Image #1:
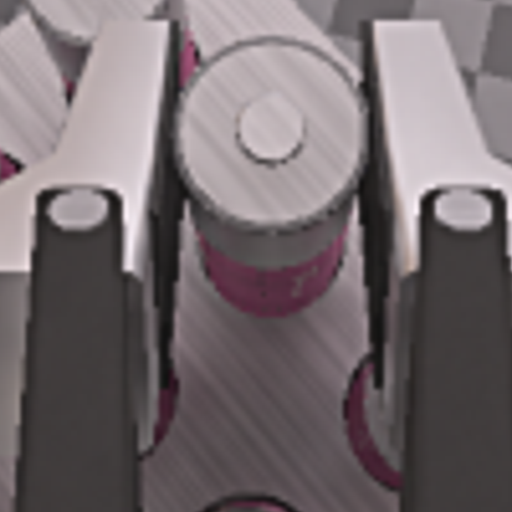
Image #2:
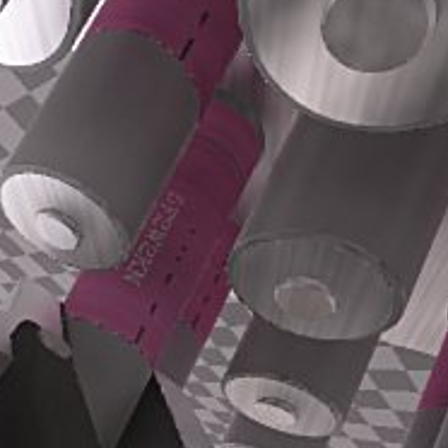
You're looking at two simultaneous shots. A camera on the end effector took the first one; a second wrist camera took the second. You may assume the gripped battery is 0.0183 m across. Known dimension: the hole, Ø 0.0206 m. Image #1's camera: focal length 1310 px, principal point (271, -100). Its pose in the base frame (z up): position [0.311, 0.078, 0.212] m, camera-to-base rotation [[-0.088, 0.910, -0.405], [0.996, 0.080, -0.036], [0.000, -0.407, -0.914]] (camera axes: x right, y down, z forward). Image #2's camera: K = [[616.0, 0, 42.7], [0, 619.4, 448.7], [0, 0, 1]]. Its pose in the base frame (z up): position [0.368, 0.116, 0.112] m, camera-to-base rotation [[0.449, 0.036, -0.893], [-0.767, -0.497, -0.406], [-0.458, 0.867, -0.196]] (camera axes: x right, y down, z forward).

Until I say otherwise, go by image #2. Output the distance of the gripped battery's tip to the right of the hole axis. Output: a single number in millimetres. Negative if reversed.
+0.6
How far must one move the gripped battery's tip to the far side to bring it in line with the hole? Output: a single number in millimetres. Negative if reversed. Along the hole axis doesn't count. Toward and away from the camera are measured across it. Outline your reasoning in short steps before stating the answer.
Leading end at (210, 141), hole at (209, 136)
Gap along the axis ≈ 2.3 mm
Pushed straight in, it lands at (215, 131)
Its miss has a component of 6.8 px to the near side
Scale that way ≈ 4.26 px/mm
Offset = 6.8 / 4.26 = 1.6 mm
Answer: +1.6
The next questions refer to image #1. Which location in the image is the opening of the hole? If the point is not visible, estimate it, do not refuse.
(271, 238)
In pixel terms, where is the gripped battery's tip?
(271, 248)
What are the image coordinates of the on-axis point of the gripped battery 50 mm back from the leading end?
(271, 167)
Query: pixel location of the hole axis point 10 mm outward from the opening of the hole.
(271, 225)
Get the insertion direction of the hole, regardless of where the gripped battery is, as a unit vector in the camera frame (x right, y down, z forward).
[0.00, 0.41, 0.91]
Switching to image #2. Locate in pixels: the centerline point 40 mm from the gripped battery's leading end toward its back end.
(112, 329)
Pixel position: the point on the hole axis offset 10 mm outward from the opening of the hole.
(186, 179)
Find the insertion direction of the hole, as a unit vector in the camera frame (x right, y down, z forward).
[0.46, -0.87, 0.20]
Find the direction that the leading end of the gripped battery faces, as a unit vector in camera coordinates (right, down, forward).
[0.46, -0.87, 0.20]
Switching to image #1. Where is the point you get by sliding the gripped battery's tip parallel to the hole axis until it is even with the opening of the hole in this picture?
(271, 251)
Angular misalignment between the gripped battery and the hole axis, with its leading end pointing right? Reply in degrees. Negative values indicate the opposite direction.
0
